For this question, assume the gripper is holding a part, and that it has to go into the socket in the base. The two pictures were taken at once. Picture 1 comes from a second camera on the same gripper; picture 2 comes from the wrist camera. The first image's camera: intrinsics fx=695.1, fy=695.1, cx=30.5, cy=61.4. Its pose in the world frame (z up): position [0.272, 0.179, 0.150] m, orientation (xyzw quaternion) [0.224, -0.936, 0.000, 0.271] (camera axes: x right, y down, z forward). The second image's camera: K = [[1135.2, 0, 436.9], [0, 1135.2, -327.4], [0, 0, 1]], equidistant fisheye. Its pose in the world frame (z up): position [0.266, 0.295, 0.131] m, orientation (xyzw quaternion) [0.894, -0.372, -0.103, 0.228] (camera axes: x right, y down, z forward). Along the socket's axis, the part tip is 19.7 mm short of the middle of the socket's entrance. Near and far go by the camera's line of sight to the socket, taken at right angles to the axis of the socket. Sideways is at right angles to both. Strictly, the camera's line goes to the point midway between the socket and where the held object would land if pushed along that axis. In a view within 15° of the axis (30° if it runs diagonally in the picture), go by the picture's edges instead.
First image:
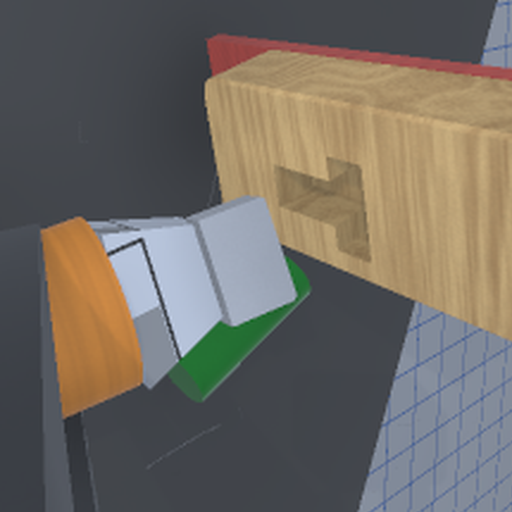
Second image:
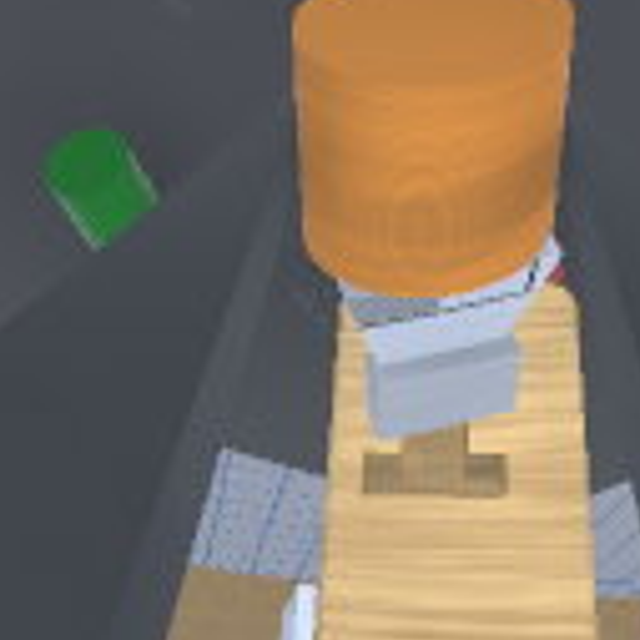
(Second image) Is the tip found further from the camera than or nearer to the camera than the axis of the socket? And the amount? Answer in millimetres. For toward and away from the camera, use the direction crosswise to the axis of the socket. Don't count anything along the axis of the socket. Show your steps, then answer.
The second image: tip at [425, 379], socket at [435, 435]
The first image: tip at [254, 240], socket at [318, 199]
Let g be the gap along the axis, d the offset away from the second image's camera, and s the offset to the right in the second image
s ≈ -1.6 mm
In the second image it looks 9.5 mm out along the axis: 0.38 g + 0.92 d + 0.01 s = 9.5
In the first image it looks 16.5 mm out along the axis: 0.75 g + 0.5 d - 0.43 s = 16.5
Solving: g = 19.6 mm, d = 2.3 mm
=> Further, 2.3 mm

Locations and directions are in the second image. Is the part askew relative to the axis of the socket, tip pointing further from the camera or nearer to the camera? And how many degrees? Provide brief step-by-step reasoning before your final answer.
If it were straight, the part would be seen about 25° from end-on
It's seen about 39° from end-on
Its tail end leans 39 - 25 = 14° further from the camera, so its tip points nearer to the camera
=> Nearer, 14°

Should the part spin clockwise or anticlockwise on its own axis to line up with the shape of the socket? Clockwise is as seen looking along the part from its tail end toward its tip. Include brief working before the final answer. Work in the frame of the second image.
Across its tip, its midline runs from [362, 393] to [487, 365]
Matched to the socket, that would run from [359, 377] to [491, 380]
So it's rolled about 19° anticlockwise
=> Clockwise

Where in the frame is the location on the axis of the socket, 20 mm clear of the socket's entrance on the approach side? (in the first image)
[259, 237]

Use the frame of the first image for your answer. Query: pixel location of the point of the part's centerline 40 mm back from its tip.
[91, 305]

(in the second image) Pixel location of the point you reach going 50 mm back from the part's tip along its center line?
[431, 152]

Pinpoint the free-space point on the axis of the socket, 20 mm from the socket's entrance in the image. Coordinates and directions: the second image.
[435, 390]

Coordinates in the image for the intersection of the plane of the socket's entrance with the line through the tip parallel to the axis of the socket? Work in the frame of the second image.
[425, 424]

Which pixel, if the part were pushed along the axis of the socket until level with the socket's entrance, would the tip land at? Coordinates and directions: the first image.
[311, 203]
